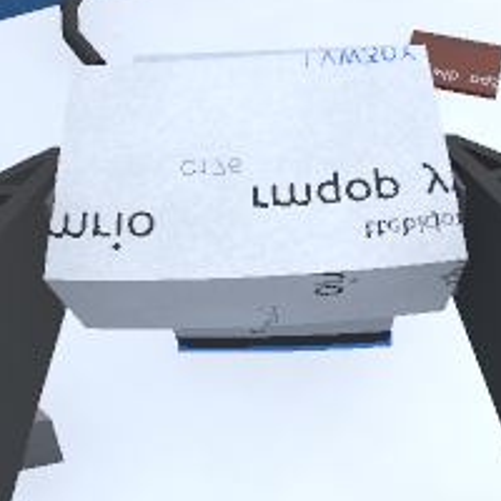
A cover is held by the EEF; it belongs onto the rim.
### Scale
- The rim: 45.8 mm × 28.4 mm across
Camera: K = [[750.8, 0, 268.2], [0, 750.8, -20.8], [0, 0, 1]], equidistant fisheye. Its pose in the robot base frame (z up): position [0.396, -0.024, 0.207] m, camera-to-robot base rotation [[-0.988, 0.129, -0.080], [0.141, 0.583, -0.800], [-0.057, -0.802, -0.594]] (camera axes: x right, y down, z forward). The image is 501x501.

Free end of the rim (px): (264, 119)
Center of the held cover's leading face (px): (259, 223)
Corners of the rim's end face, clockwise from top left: (134, 54), (396, 44), (416, 190), (116, 199)
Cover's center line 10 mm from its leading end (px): (254, 192)
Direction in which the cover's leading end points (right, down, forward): [0.06, 0.69, 0.72]
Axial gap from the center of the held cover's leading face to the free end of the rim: 0.001 m
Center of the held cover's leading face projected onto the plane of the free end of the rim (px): (260, 226)
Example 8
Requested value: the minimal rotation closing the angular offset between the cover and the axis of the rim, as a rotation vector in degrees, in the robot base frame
[0, 0, 0]
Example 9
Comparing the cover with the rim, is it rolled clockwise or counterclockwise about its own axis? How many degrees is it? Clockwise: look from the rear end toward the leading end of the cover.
2° counterclockwise
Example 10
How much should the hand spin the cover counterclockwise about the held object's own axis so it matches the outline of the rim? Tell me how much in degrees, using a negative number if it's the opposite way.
-2
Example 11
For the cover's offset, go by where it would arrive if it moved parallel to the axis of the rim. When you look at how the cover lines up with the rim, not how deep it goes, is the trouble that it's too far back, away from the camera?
No
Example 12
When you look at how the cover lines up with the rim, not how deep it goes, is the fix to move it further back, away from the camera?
Yes
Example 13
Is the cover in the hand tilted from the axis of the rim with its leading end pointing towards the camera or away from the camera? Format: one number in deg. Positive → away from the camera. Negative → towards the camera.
0
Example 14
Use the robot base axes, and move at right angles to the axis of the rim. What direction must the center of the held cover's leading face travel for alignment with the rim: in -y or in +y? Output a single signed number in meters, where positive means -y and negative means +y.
0.018
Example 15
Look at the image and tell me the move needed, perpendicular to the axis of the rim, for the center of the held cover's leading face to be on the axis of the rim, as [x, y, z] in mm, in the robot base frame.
[-3.4, -18.4, 3.3]
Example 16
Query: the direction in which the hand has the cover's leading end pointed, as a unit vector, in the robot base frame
[-0.02, -0.17, -0.99]
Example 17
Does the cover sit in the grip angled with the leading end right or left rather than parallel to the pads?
Right
